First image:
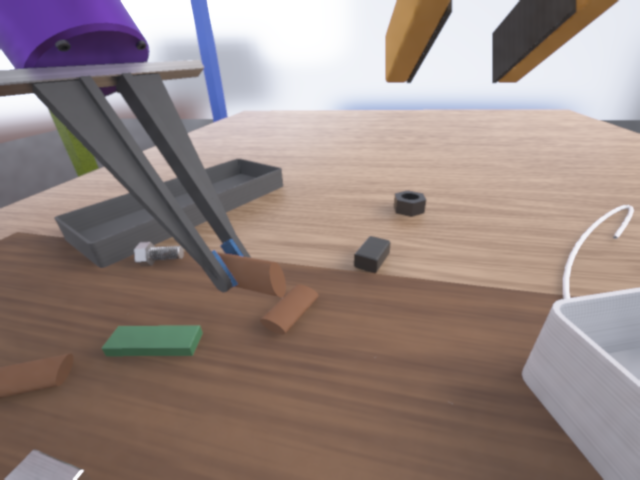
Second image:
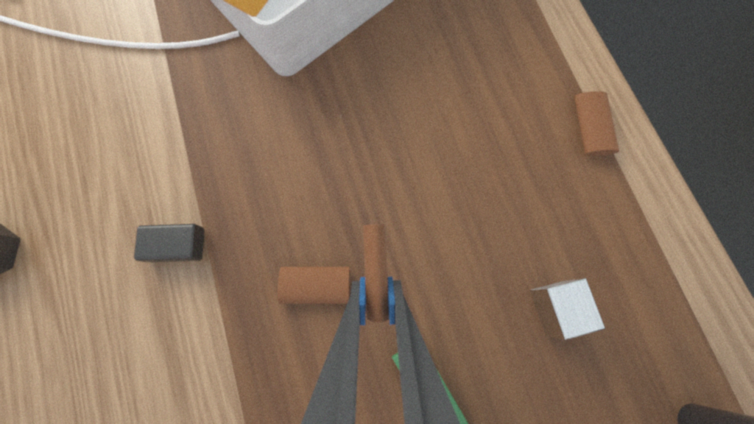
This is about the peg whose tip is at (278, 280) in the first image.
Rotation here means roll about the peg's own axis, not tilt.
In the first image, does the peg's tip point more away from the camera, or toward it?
Toward
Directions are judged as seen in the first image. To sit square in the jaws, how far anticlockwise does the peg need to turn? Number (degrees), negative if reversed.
-5
